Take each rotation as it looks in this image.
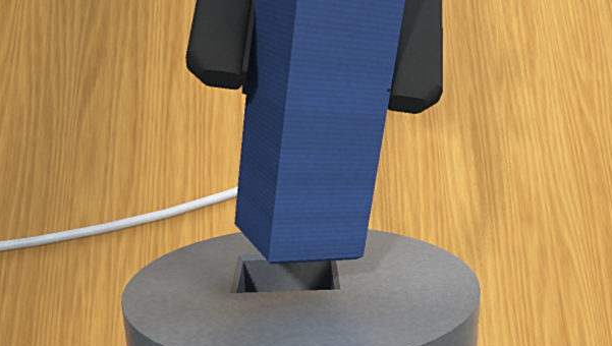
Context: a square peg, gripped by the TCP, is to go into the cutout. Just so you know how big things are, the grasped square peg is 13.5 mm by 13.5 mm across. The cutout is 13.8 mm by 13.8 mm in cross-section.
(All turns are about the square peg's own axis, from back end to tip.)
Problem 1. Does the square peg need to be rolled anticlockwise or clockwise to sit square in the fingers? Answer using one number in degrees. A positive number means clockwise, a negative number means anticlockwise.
+23
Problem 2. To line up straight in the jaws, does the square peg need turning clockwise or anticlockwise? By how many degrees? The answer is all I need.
clockwise, 23 degrees
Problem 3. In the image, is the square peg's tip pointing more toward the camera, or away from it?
away
